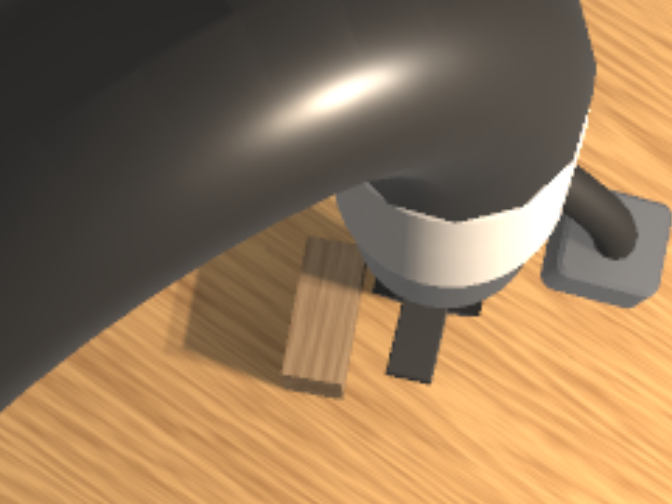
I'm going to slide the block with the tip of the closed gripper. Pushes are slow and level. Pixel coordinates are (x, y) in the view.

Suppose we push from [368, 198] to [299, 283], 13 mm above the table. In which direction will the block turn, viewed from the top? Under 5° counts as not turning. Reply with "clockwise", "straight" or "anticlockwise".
anticlockwise
